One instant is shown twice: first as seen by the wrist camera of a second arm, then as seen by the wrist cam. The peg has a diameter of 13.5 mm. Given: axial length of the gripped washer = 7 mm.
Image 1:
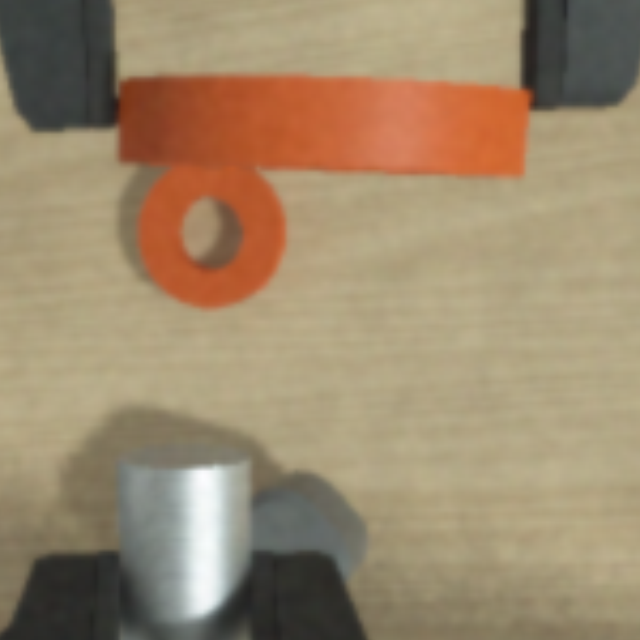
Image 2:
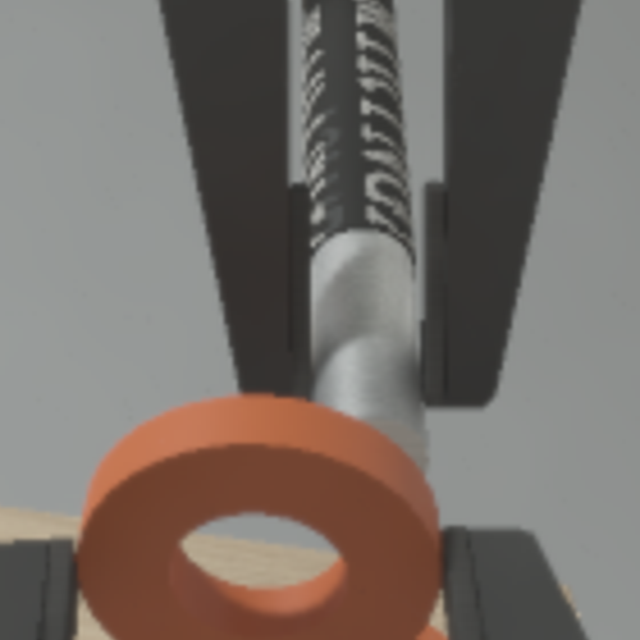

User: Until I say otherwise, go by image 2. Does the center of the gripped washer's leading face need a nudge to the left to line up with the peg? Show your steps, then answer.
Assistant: Leading end at [261, 528], peg at [370, 462]
Gap along the axis ≈ 28.3 mm
Pushed straight on, it lands at [264, 353]
Its miss has a component of 103.8 px to the left
Scale that way ≈ 8.87 px/mm
Offset = 103.8 / 8.87 = 11.7 mm
=> No

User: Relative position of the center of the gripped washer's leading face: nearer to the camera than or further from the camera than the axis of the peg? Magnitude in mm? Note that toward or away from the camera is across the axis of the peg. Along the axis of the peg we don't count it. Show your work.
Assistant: Image 2: leading end at [261, 528], peg at [370, 462]
Image 1: leading end at [318, 170], peg at [183, 456]
Let g be the gap along the axis, d the offset away from image 2's camera, and s the offset to the right in image 2
s ≈ -11.7 mm
In image 2 it looks 5.9 mm out along the axis: 0.65 g + 0.76 d + 0.03 s = 5.9
In image 1 it looks 24.7 mm out along the axis: 0.98 g + 0.19 d = 24.7
Solving: g = 28.3 mm, d = -16.0 mm
=> Nearer, 16.0 mm

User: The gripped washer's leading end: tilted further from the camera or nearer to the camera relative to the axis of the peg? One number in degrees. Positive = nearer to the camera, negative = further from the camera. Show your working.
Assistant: If it were straight, the gripped washer would be seen about 43° from end-on
It's seen about 45° from end-on
Its back end leans 45 - 43 = 2° further from the camera, so its leading end points nearer to the camera
=> 2

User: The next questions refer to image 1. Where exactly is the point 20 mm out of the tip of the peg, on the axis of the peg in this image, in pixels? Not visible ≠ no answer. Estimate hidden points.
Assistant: [182, 254]

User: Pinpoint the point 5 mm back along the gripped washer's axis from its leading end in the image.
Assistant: [321, 110]

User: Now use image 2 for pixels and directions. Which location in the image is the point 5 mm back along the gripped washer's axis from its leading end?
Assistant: [259, 564]

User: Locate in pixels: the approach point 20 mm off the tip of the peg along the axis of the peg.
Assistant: [376, 584]

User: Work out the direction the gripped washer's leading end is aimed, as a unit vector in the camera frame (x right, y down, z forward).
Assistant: [0.05, -0.71, 0.70]

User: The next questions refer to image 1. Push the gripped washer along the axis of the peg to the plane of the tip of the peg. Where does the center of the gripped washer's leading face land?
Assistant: [314, 489]

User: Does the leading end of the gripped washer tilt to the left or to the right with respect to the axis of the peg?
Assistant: Left

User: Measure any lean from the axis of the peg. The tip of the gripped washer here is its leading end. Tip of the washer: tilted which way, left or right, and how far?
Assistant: 2° to the left
